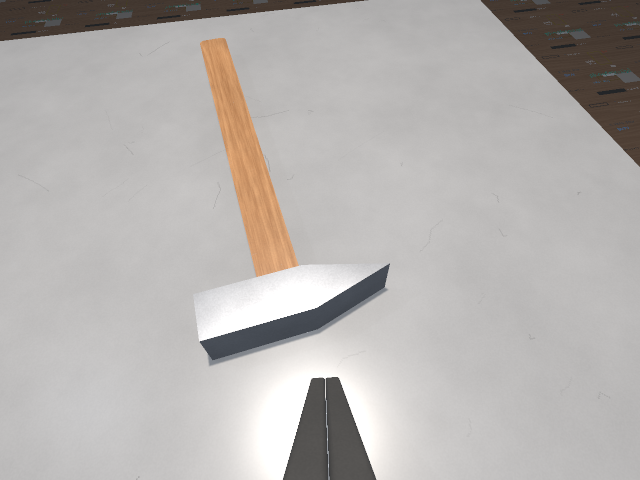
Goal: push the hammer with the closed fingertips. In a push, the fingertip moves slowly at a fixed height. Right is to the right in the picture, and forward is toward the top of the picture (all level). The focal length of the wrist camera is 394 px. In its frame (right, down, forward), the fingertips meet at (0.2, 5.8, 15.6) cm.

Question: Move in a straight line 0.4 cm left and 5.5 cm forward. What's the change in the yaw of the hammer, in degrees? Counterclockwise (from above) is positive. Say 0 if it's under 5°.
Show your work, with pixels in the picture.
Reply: The push goes from (325, 386) to (315, 267).
In the picture, it goes mostly up.
The center of mass is at (272, 273). Projected to the push's height, it's at (270, 267).
The push's line passes right of the center of mass.
Pushing up, right of the center of mass, turns it counterclockwise.
Answer: 16

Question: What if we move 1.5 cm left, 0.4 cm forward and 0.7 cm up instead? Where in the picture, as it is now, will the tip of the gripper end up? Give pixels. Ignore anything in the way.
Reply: (286, 371)

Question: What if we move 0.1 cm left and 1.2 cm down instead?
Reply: (322, 394)

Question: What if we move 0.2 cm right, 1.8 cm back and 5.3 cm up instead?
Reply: (333, 398)

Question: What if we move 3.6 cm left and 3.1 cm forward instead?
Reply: (244, 315)
